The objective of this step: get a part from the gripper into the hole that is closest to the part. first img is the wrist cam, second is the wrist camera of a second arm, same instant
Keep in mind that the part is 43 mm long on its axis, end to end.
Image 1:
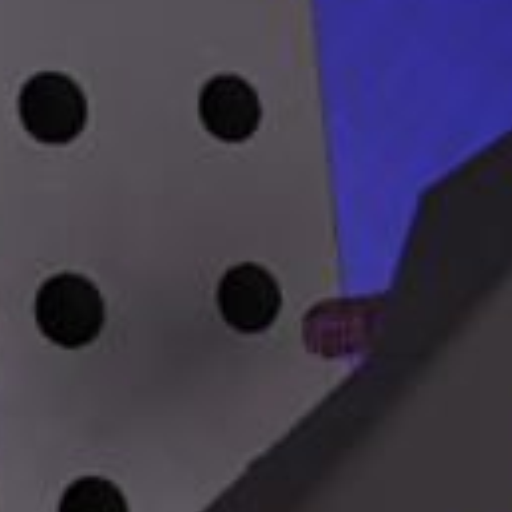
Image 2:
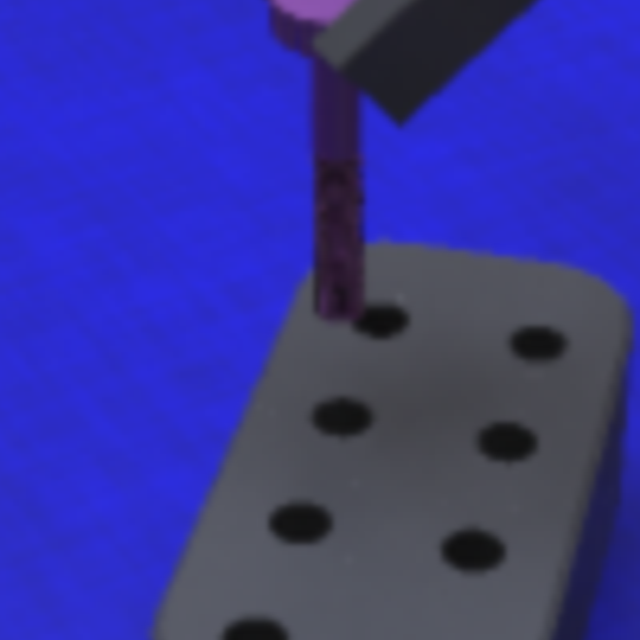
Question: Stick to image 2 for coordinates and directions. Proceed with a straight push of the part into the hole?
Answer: No. Shift the part 4.4 mm to the near side. Then guide it straight in.
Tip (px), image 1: (325, 330)
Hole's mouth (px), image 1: (249, 298)
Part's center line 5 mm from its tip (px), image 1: (352, 327)
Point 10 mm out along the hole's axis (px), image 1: (295, 291)
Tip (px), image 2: (339, 310)
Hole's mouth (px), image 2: (342, 417)
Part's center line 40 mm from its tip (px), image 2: (335, 16)
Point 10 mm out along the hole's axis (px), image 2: (342, 350)
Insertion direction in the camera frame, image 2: [0.00, 0.80, 0.60]
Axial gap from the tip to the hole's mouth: 12.5 mm
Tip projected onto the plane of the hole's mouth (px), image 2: (338, 394)
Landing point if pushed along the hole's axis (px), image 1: (266, 337)
